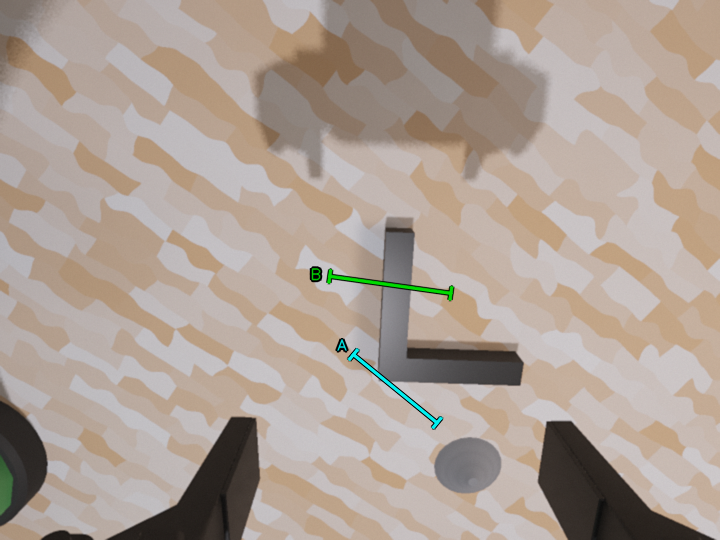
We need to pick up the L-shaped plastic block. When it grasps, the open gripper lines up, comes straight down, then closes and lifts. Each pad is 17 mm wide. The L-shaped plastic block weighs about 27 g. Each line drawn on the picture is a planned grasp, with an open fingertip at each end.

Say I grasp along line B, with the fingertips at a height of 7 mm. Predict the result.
It's held firmly, and lifts cleanly.
